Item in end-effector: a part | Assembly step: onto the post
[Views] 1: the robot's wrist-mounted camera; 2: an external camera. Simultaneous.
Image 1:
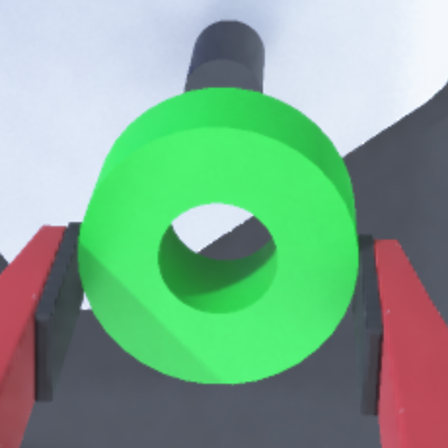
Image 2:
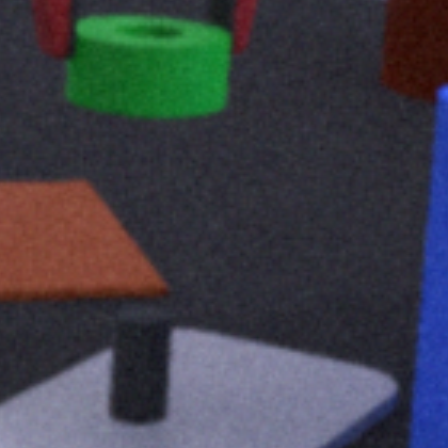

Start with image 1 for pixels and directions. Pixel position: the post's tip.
(222, 97)

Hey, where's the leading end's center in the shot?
(224, 209)

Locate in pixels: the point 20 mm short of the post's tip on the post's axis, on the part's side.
(214, 149)

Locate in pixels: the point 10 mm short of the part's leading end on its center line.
(219, 247)

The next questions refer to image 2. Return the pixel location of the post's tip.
(143, 313)

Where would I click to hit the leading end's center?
(146, 100)

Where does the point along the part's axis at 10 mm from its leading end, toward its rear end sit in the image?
(149, 46)

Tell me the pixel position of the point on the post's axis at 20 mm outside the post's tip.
(149, 209)

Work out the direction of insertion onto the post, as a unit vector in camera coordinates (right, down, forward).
[-0.08, 0.98, 0.18]

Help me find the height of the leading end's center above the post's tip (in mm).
41 mm

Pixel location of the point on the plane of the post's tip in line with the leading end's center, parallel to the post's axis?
(134, 316)

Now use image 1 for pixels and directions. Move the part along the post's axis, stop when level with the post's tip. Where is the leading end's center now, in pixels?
(239, 90)

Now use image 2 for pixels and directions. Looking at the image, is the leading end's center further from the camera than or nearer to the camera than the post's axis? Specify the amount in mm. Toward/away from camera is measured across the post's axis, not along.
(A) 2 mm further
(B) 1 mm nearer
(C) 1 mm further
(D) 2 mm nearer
D

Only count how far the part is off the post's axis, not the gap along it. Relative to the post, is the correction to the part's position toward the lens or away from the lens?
Away from the lens

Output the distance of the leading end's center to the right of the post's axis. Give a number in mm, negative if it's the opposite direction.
-2

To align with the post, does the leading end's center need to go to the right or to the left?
Right

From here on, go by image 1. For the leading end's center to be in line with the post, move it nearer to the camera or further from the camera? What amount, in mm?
Further, 1 mm

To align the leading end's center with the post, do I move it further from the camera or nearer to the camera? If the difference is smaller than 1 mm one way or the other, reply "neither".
Further
